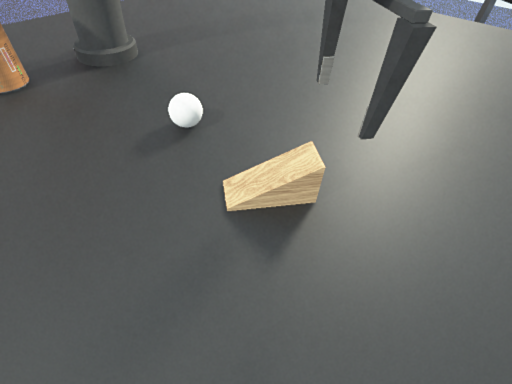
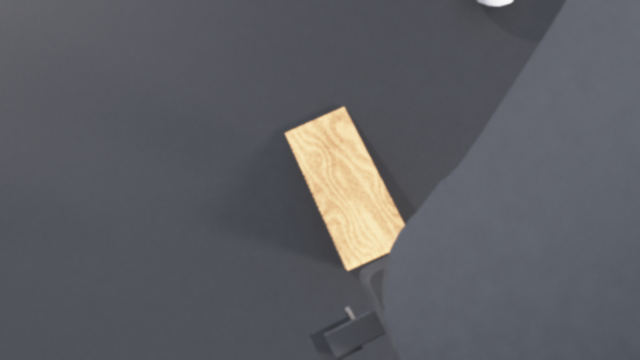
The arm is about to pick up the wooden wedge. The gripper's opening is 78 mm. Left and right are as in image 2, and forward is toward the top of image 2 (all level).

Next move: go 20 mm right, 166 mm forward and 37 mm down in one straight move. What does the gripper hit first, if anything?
Nothing
